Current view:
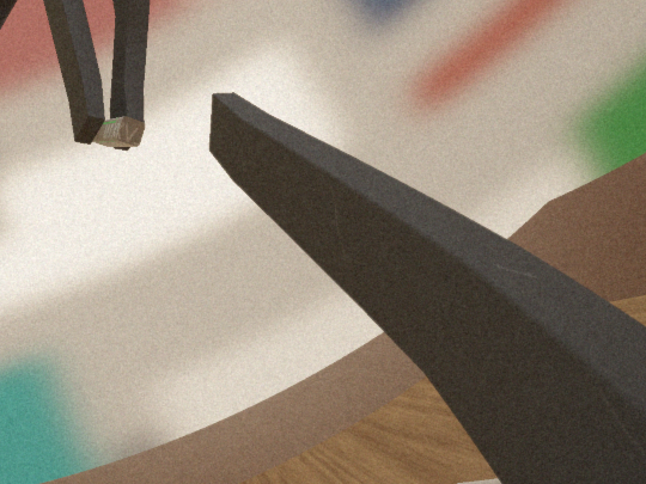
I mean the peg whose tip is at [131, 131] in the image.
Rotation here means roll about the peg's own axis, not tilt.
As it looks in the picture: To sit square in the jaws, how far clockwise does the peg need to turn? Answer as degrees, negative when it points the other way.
-8.5
